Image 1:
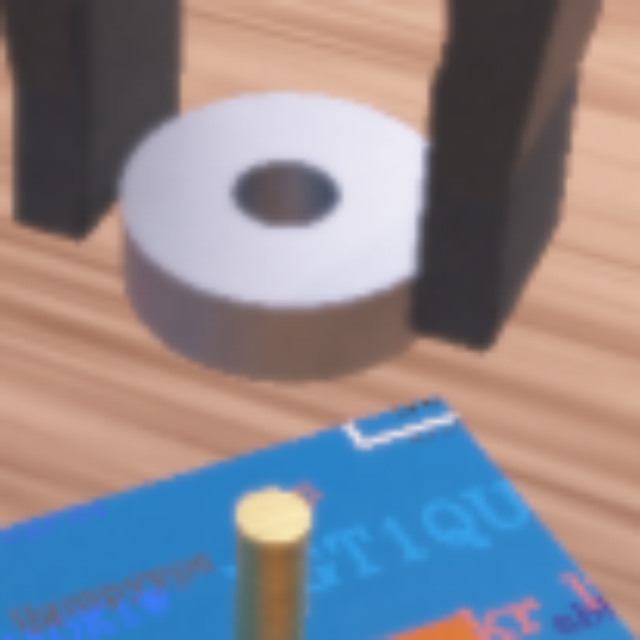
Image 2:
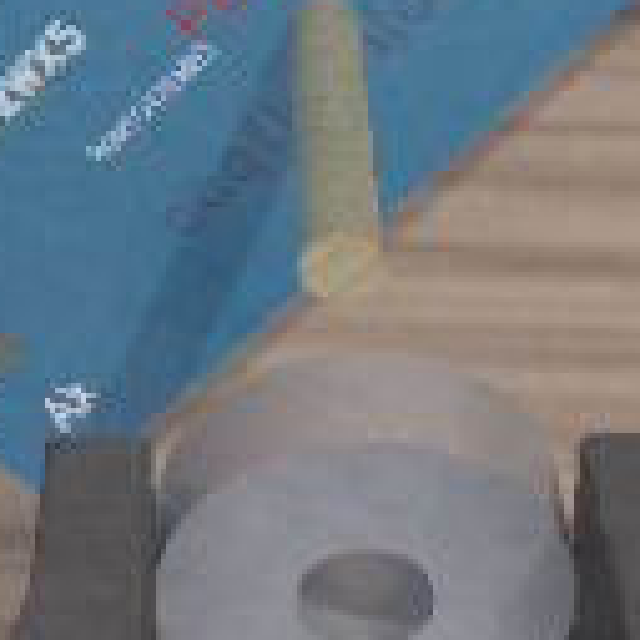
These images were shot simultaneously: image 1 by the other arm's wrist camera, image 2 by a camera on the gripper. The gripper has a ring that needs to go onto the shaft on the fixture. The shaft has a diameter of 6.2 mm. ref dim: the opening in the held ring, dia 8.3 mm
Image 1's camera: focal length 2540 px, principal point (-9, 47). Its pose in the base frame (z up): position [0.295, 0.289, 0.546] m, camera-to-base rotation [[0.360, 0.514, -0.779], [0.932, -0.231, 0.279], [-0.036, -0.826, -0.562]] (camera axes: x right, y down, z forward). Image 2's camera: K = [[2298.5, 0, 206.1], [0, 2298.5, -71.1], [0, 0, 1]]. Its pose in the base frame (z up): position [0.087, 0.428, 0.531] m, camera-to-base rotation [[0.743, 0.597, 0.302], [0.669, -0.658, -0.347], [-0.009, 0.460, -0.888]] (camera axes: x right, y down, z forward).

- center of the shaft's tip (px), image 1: (273, 515)
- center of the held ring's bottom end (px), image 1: (284, 273)
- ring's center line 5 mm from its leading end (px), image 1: (285, 225)
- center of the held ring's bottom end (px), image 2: (358, 503)
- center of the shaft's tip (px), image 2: (340, 267)
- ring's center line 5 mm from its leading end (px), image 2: (362, 562)
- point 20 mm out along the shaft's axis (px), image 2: (354, 448)
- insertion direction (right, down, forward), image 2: [0.01, -0.46, 0.89]
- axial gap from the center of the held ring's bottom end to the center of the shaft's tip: 26 mm
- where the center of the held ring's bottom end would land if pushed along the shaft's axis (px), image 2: (340, 261)
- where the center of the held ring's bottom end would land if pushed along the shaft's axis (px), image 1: (275, 511)

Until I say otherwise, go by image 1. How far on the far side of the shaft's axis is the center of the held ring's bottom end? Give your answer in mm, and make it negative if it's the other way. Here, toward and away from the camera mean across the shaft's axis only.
1

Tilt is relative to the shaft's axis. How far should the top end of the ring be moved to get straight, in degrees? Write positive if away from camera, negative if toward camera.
+2°

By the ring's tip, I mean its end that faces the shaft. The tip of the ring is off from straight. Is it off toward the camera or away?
away

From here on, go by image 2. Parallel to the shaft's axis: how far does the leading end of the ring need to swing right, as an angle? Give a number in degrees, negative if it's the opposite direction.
0

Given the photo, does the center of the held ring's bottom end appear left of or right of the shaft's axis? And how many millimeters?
0 mm

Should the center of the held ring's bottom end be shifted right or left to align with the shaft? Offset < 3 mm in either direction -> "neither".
neither
